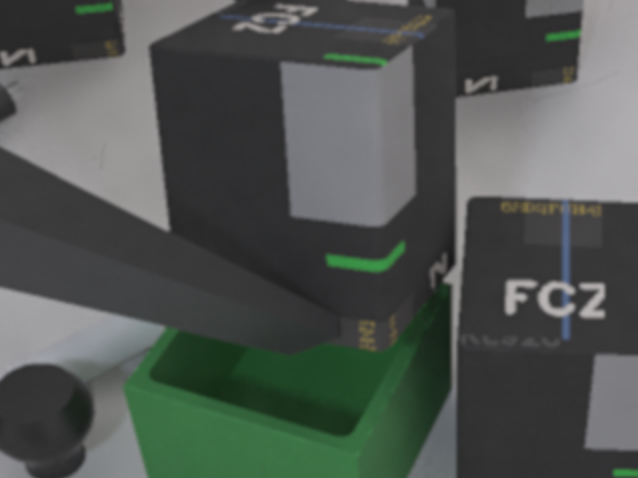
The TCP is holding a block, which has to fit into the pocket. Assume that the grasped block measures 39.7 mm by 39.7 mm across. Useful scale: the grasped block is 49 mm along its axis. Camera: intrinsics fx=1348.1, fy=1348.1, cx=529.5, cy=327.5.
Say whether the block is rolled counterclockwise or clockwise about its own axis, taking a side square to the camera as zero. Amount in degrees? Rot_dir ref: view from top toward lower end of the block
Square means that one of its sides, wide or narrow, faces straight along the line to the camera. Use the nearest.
25° clockwise
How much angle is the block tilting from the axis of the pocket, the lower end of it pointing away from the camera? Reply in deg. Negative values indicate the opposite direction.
-20
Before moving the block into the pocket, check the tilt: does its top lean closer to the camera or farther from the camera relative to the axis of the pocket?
Farther
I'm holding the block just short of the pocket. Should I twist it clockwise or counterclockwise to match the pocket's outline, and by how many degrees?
Clockwise, 3 degrees.
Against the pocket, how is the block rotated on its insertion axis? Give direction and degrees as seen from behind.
Anticlockwise 3°
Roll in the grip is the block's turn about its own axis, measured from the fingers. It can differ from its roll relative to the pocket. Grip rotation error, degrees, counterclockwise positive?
-19°
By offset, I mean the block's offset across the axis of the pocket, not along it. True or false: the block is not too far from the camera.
False
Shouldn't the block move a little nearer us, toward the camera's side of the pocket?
Yes
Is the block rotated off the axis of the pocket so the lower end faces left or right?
Left
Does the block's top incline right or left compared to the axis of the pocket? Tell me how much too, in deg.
2° right
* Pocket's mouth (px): (294, 331)
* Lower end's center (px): (324, 290)
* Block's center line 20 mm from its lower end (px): (318, 189)
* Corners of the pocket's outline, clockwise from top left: (246, 236), (434, 288), (349, 440), (143, 378)
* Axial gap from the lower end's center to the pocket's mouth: 8.4 mm
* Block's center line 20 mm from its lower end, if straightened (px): (316, 209)
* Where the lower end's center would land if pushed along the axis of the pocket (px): (327, 321)
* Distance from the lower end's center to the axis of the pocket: 6.6 mm
